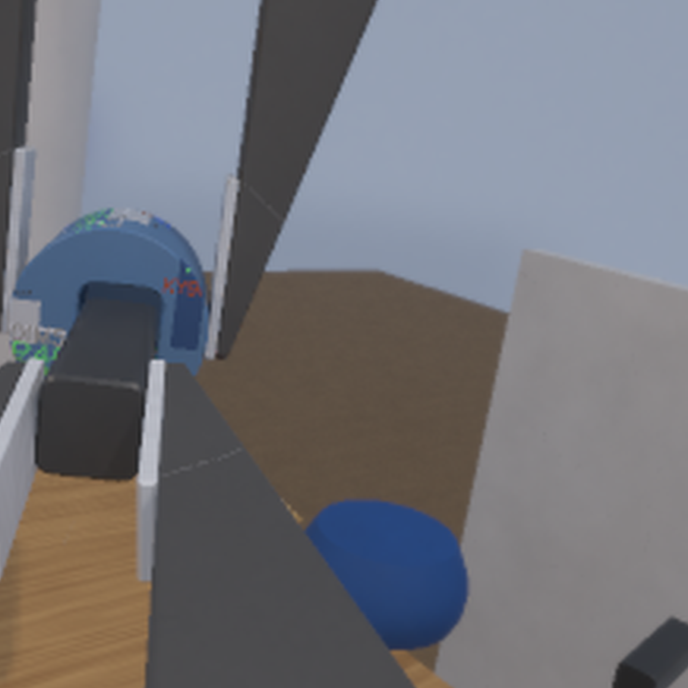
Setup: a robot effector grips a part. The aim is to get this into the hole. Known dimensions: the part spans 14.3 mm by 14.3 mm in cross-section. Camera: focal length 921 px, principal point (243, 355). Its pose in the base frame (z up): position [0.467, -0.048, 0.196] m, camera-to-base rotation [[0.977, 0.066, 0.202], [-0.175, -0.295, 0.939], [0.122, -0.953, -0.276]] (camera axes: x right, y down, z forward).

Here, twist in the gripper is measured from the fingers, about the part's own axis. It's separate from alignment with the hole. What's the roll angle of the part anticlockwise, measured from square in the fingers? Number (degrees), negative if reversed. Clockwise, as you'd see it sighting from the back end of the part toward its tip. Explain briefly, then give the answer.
Across its tip, its midline runs from (83, 333) to (153, 341)
Square in the fingers, that would run from (83, 336) to (153, 337)
So it's rolled about 6° clockwise
So: -6
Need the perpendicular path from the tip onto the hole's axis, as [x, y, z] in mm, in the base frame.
[-0.8, 0.1, 0.0]
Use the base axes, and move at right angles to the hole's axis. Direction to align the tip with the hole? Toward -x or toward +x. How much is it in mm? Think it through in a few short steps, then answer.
Move to the right ≈ -0.8 mm, along [0.99, -0.12, 0.12]
Move toward the bottom of the picture ≈ -0.1 mm, along [0.12, -0.04, -0.99]
x: -0.8 × 0.99 + -0.1 × 0.12 = -0.8 mm
So: -x, 0.8 mm
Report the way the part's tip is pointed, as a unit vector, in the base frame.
[0.12, 0.99, -0.02]
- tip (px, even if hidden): (118, 337)
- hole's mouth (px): (117, 327)
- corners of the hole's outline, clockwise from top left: (79, 280), (164, 291), (154, 371), (72, 361)
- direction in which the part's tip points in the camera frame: [-0.06, -0.26, 0.96]
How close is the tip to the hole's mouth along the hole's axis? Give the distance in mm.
Hard to tell from nearly end-on: probably 0 to 16 mm. A side view would help.
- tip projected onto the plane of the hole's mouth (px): (121, 327)
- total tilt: 0 degrees
